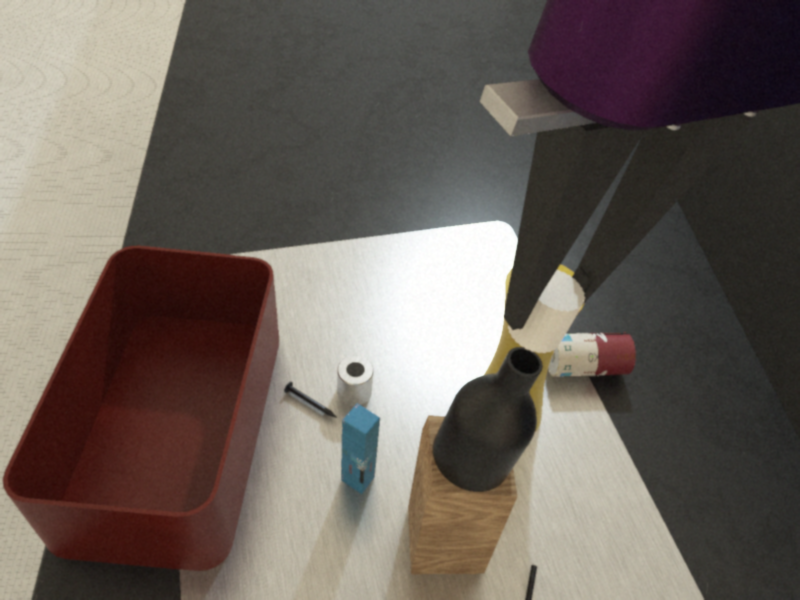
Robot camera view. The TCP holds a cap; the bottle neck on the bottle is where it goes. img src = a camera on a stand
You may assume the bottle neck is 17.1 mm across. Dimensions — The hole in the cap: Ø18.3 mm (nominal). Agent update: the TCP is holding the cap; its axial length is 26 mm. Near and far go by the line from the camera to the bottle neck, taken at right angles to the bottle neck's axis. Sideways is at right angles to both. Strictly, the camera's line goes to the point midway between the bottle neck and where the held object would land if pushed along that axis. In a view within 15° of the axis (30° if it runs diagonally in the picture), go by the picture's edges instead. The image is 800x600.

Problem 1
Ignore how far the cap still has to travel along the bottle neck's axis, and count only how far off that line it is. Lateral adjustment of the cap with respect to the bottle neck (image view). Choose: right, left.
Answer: Right
